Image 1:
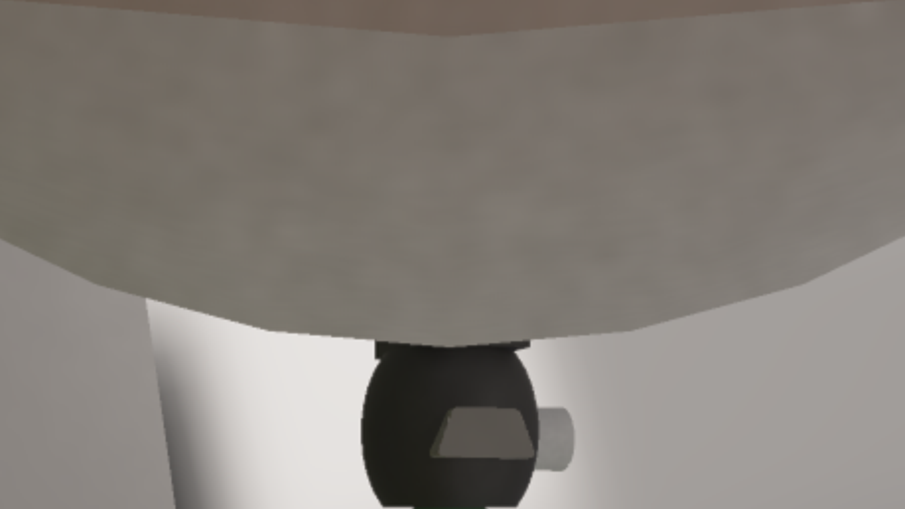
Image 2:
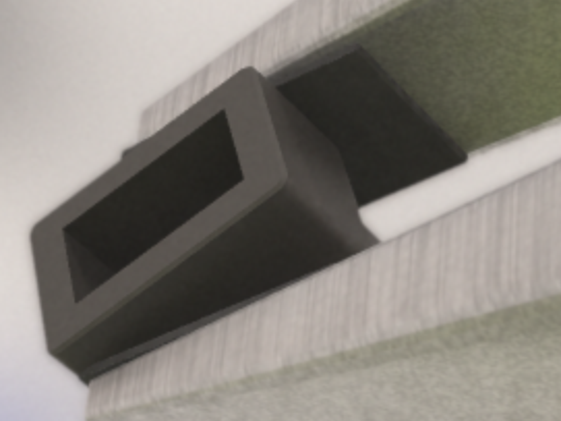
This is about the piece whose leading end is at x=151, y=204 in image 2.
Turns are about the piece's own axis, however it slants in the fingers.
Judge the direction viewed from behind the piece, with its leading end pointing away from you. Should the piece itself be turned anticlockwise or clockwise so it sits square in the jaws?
anticlockwise

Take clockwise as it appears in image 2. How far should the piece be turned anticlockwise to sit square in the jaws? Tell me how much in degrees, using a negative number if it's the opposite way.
-19.5
